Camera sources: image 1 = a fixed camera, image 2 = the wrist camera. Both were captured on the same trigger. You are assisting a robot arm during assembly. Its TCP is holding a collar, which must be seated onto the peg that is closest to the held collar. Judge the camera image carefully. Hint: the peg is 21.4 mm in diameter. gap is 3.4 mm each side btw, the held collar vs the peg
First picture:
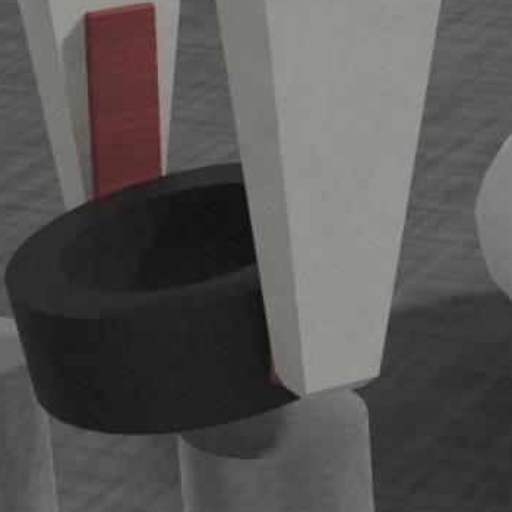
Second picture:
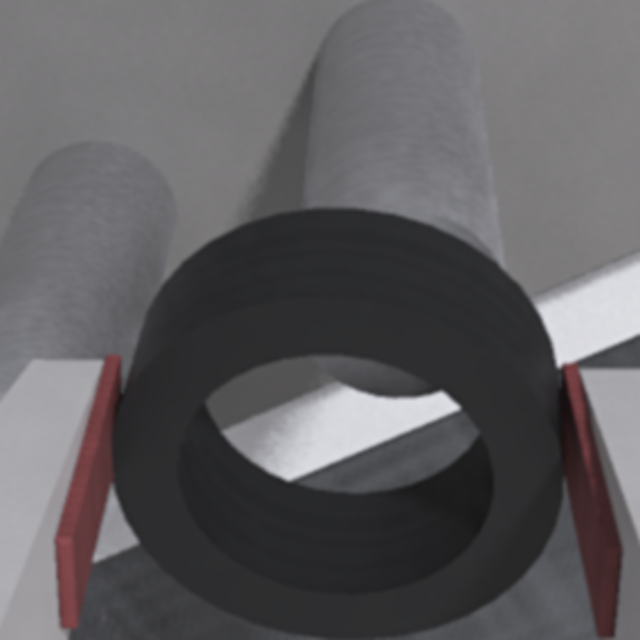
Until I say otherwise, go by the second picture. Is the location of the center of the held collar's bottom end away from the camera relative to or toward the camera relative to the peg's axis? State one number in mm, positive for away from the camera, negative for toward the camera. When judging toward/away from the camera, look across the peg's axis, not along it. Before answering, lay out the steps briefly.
The second picture: leading end at (345, 382), peg at (400, 306)
The first picture: leading end at (212, 347), peg at (272, 417)
Let g be the gap along the axis, d the offset away from the second picture's camera, and s the offset to the right in the second picture
s ≈ -5.3 mm
In the second picture it looks 7.2 mm out along the axis: 0.48 g + 0.87 d + 0.03 s = 7.2
In the first picture it looks 8.2 mm out along the axis: 0.91 g - 0.2 d - 0.37 s = 8.2
Solving: g = 7.8 mm, d = 4.2 mm
So: 4.2

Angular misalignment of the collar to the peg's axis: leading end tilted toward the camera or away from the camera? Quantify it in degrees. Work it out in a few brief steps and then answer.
If it were straight, the collar would be seen about 31° from end-on
It's seen about 39° from end-on
Its rear end leans 39 - 31 = 8° away from the camera, so its leading end points toward the camera
So: Toward, 8°

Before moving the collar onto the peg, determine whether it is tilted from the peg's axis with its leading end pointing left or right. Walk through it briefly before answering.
Leading end at (345, 382)
10 mm back along its center line: (338, 452)
If it were straight, that would be at (343, 440)
The difference has a component of 5.6 px left
At about 11.02 px/mm, that's 5.6 / 11.02 = 0.5 mm
Its rear end leans asin(0.5 / 10) = 3° that way, so its leading end points right
So: Right
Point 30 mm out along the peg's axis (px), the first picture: (253, 165)
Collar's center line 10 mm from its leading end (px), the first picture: (192, 267)
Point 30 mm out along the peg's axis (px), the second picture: (404, 482)
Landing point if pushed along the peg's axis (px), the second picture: (347, 341)
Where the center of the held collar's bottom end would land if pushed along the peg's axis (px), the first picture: (217, 411)

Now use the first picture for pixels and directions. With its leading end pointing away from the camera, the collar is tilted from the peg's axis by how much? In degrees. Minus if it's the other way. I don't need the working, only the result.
1
